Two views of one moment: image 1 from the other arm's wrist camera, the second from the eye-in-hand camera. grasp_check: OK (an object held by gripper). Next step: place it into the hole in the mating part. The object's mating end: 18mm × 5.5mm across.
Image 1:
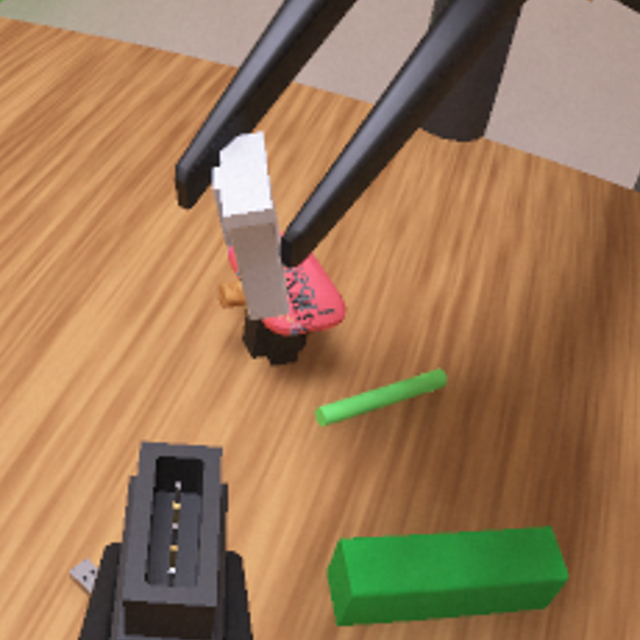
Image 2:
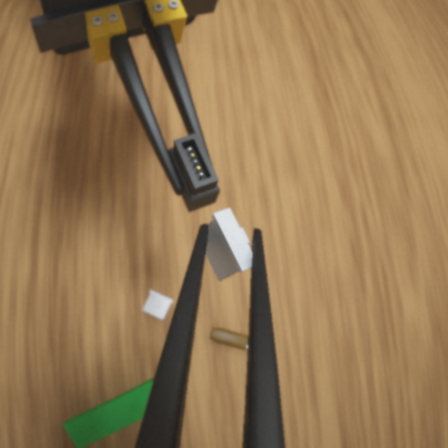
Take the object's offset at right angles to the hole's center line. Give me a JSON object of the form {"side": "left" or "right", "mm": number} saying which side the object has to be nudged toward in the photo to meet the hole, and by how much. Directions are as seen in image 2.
{"side": "left", "mm": 17.3}
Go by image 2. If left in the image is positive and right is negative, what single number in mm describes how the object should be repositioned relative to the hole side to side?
+17.3 mm
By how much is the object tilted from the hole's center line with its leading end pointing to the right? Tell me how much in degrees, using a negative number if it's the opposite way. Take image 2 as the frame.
-12
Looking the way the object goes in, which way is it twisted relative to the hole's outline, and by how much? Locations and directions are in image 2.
Counterclockwise, 2°
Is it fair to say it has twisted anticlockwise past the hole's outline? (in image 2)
Yes
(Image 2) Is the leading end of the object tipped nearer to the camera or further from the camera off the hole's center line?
nearer
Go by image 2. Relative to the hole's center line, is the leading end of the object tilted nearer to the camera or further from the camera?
nearer
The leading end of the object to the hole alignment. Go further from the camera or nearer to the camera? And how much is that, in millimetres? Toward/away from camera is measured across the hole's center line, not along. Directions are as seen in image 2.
further, 35.9 mm
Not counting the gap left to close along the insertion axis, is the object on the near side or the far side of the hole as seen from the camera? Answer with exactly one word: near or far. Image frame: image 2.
near
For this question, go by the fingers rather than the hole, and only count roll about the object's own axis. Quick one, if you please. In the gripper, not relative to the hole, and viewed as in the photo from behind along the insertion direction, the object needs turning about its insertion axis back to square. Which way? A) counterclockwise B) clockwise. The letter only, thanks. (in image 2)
B
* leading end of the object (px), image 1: [266, 277]
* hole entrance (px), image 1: [176, 518]
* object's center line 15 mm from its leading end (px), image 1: [247, 188]
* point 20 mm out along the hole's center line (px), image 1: [184, 398]
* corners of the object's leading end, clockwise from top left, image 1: [244, 244], [281, 238], [290, 316], [249, 322]
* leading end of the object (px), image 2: [213, 255]
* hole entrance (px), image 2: [196, 159]
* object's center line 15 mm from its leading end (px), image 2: [232, 241]
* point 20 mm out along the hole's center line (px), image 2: [201, 133]
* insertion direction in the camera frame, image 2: [-0.17, 0.45, 0.87]
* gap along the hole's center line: 5.1 mm
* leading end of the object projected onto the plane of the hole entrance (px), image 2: [211, 258]
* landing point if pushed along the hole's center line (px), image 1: [262, 305]
